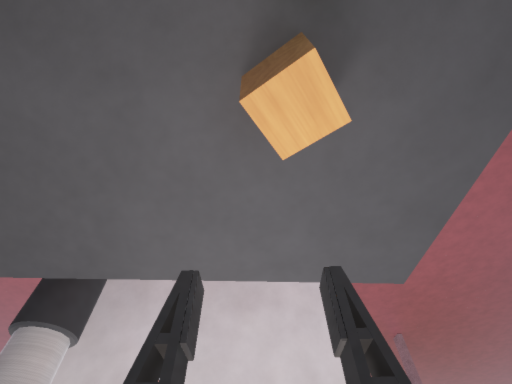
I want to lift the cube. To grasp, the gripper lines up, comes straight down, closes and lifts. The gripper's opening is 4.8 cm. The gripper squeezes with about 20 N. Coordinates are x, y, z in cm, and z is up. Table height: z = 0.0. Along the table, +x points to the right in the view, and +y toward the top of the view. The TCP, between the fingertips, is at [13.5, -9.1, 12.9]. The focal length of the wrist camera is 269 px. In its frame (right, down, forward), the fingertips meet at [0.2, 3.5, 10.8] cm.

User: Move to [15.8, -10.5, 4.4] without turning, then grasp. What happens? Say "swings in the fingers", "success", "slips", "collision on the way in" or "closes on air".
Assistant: closes on air

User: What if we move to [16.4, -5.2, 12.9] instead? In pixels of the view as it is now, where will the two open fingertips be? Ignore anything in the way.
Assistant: [277, 208] and [431, 203]

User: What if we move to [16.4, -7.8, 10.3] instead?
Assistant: [269, 211] and [376, 208]

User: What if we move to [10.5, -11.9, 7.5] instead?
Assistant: [171, 230] and [248, 228]

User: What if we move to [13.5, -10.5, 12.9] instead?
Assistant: [206, 298] and [315, 295]
